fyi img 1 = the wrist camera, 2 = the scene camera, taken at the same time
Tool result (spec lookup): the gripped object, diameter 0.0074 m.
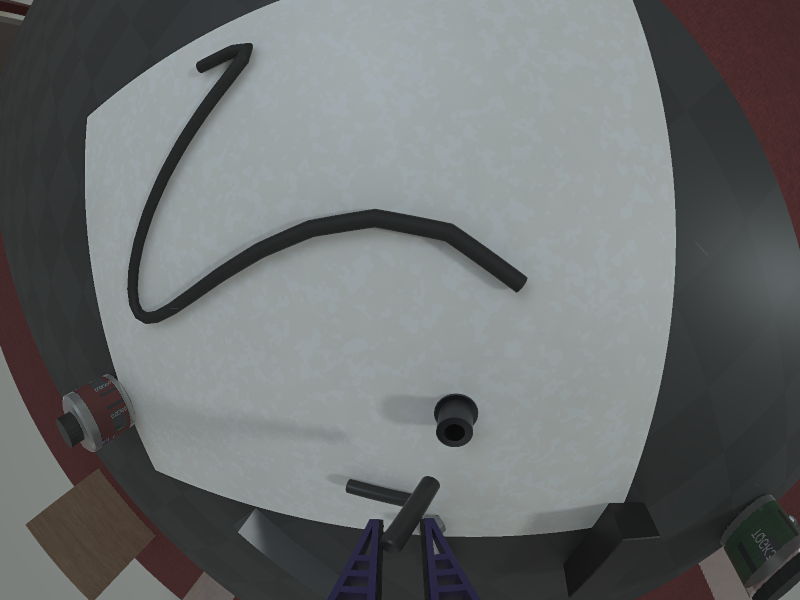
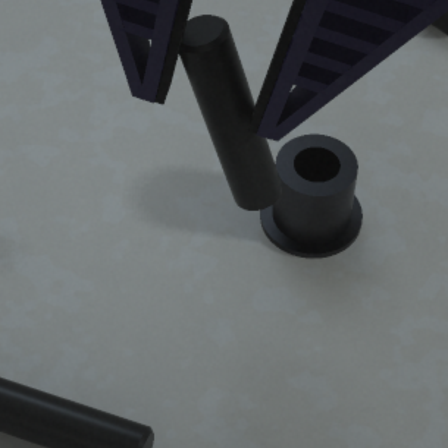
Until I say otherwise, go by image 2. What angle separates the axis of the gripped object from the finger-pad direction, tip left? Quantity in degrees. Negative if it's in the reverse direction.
-27.0
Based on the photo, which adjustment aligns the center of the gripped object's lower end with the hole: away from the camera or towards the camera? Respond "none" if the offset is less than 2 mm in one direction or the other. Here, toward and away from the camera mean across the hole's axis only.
away
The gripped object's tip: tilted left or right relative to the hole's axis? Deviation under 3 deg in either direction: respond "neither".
right
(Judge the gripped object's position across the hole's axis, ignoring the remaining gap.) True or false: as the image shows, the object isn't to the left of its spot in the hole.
False
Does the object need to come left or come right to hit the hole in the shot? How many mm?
Right, 9 mm
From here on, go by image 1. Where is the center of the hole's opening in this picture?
(454, 432)
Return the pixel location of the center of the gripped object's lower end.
(431, 482)
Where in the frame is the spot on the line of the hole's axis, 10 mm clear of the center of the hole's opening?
(452, 449)
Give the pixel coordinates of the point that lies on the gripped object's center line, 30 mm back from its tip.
(392, 541)
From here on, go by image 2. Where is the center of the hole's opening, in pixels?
(317, 164)
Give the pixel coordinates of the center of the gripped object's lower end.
(259, 194)
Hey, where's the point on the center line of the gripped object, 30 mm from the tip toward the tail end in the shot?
(206, 46)
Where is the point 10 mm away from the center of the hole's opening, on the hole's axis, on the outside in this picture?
(321, 122)
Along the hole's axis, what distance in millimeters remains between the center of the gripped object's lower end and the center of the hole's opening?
10 mm
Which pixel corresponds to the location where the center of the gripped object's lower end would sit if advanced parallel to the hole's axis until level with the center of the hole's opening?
(256, 235)
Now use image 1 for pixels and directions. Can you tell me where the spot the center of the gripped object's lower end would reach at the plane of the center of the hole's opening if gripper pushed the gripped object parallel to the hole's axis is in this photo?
(434, 465)
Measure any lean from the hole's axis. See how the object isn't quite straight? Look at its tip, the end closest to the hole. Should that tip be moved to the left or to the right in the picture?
Left
